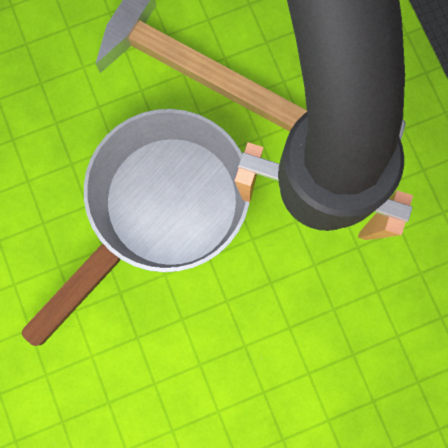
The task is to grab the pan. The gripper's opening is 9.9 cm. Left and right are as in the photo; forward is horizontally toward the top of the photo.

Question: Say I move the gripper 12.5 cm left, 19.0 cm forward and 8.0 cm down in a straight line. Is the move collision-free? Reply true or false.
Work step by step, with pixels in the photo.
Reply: Path of the gripper's tip: (304, 217) to (172, 53)
Height above the table: 11.7 cm to 3.7 cm
Nothing is in the way.
Answer: true
